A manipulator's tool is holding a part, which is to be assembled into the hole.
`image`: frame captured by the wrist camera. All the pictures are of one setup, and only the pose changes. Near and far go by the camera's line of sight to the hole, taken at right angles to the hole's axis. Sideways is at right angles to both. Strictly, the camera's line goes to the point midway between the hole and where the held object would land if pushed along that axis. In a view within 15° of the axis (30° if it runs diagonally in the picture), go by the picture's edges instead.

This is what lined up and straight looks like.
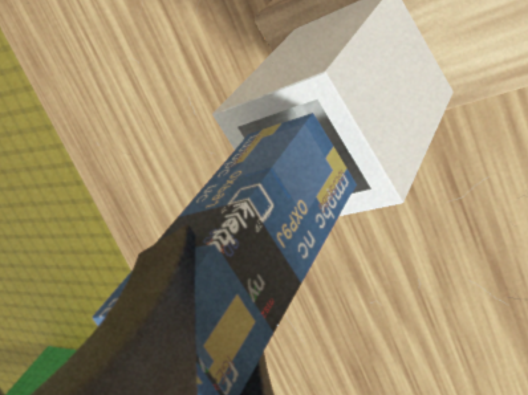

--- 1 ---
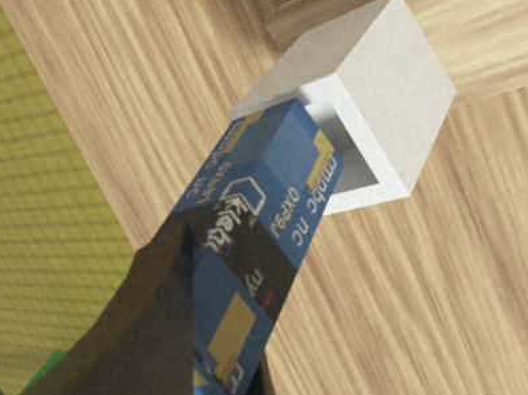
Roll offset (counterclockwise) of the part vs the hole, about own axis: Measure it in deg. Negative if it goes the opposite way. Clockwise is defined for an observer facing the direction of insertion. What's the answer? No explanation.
-0.7

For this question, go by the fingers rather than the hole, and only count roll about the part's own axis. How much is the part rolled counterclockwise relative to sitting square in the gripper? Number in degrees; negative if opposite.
0.0

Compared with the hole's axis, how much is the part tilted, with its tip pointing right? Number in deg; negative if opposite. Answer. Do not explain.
-5.6

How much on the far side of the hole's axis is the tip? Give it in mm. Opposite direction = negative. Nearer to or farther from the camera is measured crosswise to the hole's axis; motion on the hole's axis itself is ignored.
-7.6

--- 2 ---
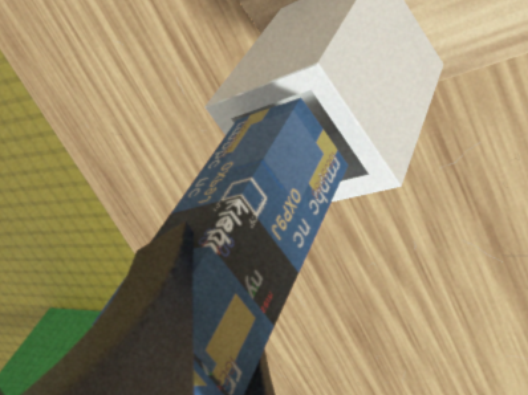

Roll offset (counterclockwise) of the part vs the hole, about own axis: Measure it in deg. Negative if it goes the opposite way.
0.0

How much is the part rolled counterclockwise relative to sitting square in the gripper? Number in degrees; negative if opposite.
0.0

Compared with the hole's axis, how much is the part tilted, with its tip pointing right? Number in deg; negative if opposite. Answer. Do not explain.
0.2

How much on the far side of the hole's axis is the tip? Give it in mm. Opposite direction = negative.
-1.0

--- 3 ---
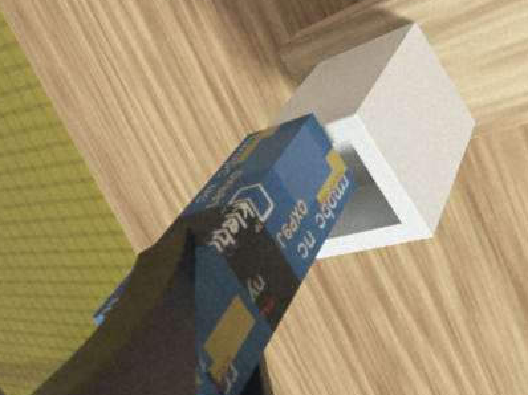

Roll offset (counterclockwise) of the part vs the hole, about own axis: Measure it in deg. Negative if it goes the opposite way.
-1.6

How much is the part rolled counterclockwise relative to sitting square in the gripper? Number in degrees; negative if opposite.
0.0

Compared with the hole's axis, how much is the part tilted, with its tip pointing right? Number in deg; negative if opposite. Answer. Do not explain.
0.0

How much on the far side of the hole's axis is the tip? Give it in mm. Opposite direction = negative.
-10.1

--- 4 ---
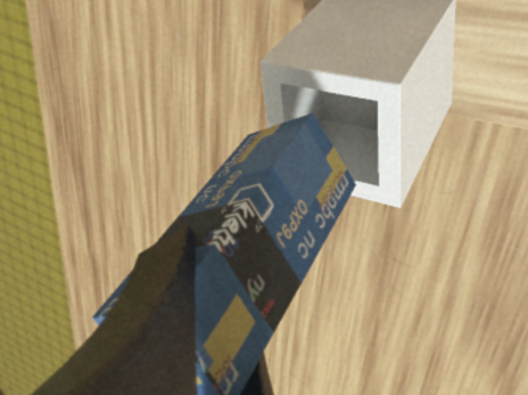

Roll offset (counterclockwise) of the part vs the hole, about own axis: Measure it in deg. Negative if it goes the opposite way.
29.0

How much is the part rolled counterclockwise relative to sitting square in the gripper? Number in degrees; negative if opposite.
0.0

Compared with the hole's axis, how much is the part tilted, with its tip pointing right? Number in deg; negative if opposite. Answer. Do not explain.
-0.8

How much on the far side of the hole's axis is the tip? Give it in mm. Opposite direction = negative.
1.6

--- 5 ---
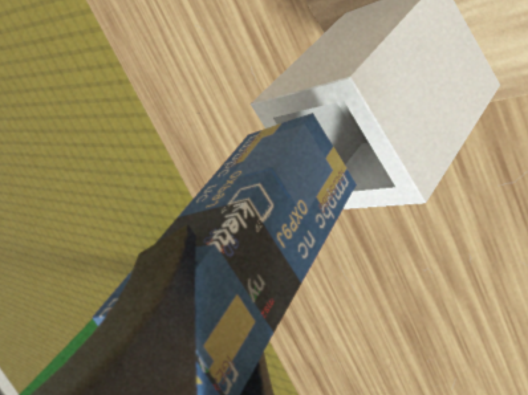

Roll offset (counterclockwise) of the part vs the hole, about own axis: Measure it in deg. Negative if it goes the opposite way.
0.0

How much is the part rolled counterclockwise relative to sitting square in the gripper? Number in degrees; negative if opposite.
0.0

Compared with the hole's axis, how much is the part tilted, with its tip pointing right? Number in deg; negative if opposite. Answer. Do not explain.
-4.3

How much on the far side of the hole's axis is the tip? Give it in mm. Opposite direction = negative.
-3.0
